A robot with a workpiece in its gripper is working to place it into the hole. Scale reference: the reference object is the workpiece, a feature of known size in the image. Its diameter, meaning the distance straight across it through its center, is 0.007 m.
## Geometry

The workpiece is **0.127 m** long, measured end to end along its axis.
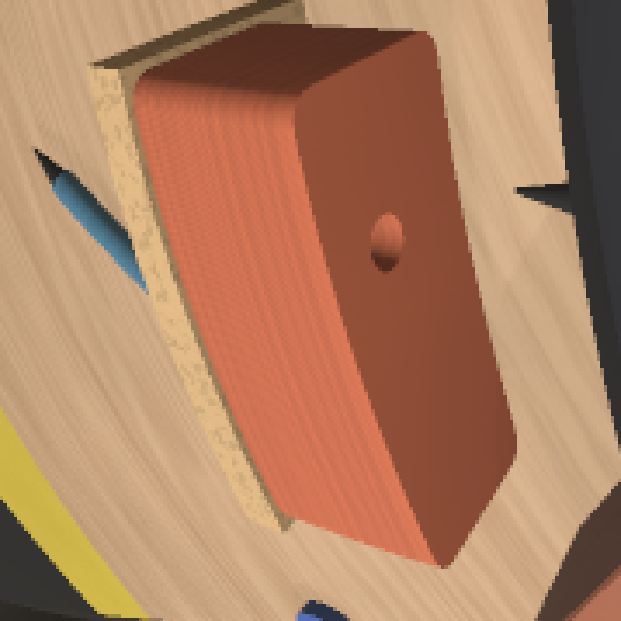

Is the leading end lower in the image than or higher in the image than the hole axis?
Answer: higher

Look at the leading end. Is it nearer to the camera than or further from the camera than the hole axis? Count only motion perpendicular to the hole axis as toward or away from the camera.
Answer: further

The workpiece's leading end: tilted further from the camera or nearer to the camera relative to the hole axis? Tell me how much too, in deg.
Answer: 1 degree further
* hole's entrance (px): [387, 242]
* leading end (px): [516, 190]
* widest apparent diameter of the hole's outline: 58 px
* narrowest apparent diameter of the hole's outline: 33 px
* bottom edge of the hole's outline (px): [385, 272]
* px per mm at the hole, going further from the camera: 4.4
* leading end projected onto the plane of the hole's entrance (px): [414, 178]
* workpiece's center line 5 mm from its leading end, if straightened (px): [551, 194]
